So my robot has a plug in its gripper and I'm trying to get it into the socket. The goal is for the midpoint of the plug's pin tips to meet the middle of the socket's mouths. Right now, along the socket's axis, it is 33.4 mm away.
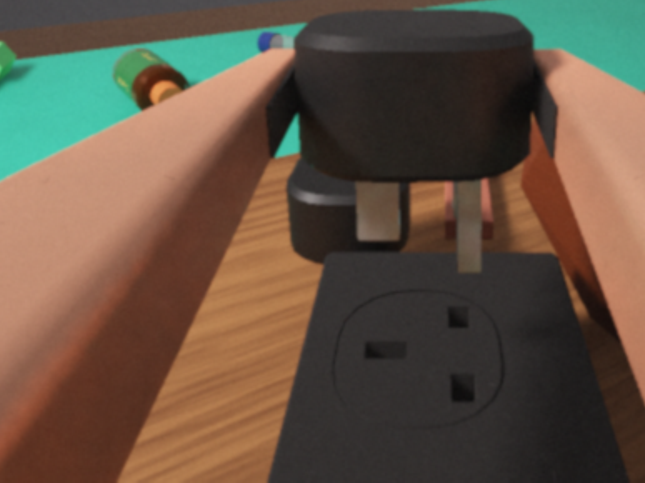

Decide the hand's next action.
Tilt the plug's rear end 6° nearer to the camera, pivoting on its tip. Move the plug 6.5 mm further from the camera. Then slide it straight in.

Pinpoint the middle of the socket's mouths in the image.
(418, 350)

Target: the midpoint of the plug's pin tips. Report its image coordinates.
(417, 237)

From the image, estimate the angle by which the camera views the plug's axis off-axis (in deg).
63°

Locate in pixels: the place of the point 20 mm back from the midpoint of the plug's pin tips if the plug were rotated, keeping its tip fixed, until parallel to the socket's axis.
(416, 145)

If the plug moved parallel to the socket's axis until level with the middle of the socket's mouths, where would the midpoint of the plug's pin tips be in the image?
(418, 371)

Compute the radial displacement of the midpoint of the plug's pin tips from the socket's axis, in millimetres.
6.5 mm
